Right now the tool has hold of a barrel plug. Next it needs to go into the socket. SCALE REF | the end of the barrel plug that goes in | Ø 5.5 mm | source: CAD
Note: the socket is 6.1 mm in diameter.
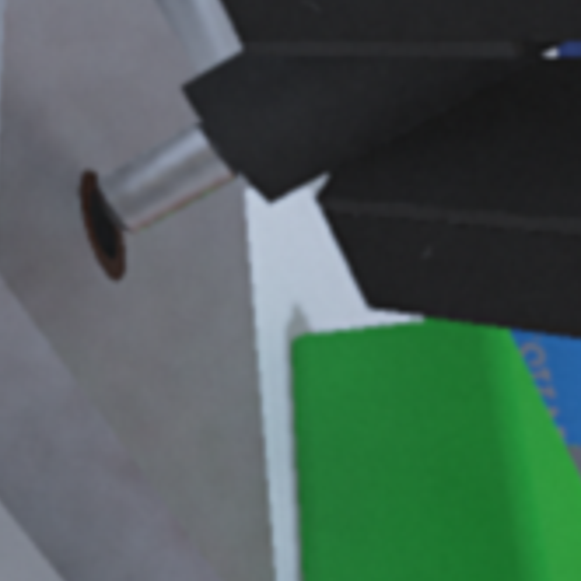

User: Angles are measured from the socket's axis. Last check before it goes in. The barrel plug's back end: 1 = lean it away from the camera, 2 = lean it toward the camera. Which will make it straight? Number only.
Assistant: 2
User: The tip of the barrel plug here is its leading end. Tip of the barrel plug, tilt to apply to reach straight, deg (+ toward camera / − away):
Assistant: -7.0°
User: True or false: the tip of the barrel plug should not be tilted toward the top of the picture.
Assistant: False
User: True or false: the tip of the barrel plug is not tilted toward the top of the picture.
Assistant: True
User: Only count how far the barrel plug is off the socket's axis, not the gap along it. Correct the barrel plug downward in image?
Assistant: Yes
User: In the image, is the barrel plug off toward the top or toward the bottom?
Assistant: Top
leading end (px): (109, 210)
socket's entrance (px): (102, 224)
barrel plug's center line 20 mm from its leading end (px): (326, 86)
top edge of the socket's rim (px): (93, 189)
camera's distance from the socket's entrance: 15.6 cm
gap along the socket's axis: 1 mm
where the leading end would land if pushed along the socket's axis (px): (99, 212)
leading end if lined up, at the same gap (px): (112, 223)
